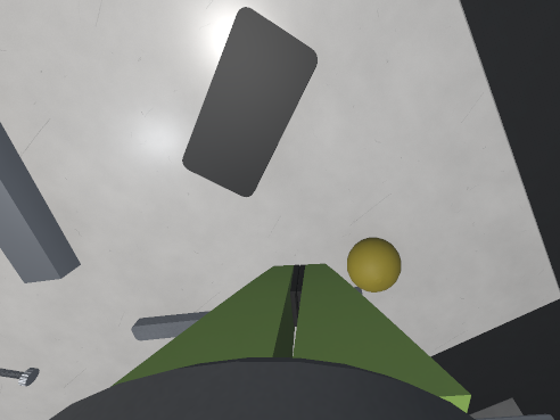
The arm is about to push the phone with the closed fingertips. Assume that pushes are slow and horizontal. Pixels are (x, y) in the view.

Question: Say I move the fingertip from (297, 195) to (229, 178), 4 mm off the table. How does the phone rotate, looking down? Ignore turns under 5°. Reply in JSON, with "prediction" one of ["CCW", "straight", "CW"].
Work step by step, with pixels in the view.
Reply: In the view, it goes mostly left.
The center of mass is at (247, 113).
The push's line passes below the center of mass.
Pushing left, below the center of mass, turns it clockwise.
Answer: {"prediction": "CW"}
